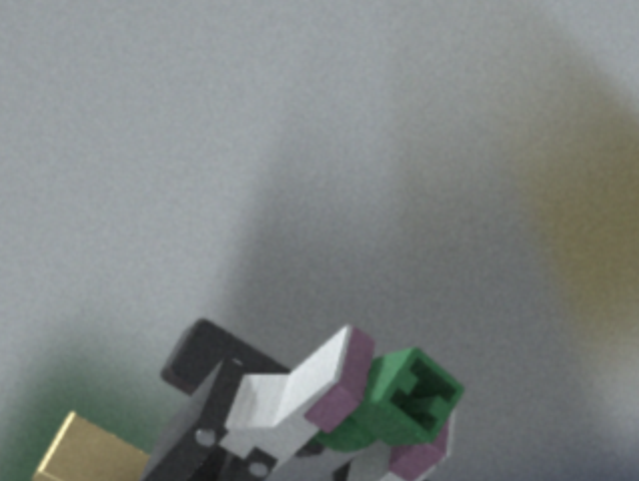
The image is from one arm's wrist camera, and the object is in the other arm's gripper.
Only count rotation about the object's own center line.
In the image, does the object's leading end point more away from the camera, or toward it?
Toward
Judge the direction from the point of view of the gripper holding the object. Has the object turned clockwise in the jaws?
No
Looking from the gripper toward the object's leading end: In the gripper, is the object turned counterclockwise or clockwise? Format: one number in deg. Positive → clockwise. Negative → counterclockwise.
-6
